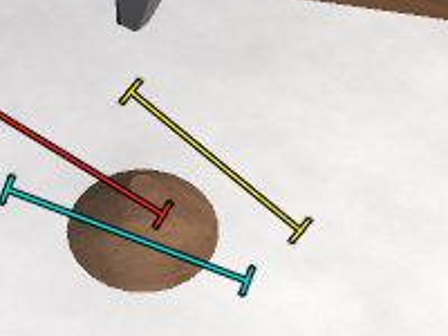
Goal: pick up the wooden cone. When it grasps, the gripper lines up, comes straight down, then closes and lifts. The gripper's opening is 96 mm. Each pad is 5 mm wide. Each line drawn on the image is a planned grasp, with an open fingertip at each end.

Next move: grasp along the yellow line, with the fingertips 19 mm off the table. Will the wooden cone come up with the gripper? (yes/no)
no
